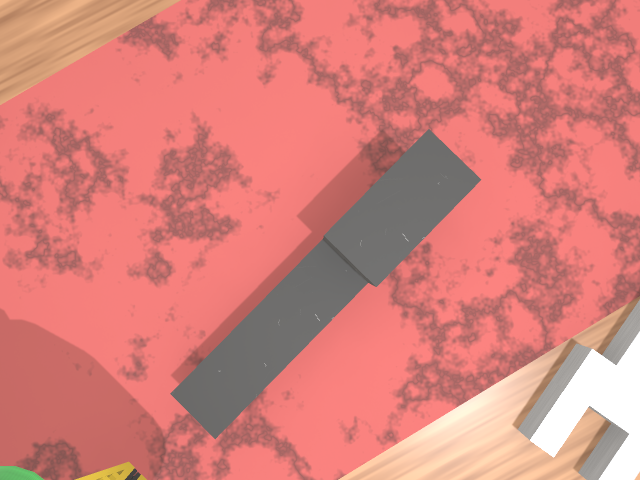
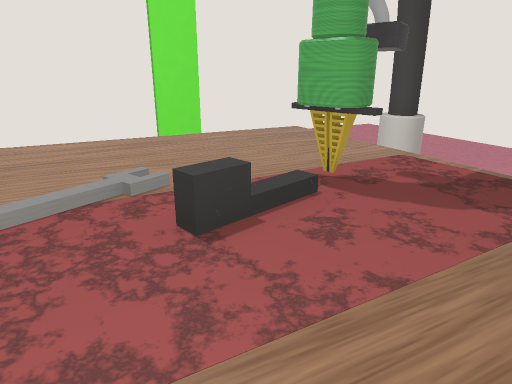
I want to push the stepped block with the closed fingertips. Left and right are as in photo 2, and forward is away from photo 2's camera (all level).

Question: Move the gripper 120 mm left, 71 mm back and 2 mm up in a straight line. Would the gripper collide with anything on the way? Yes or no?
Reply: Yes
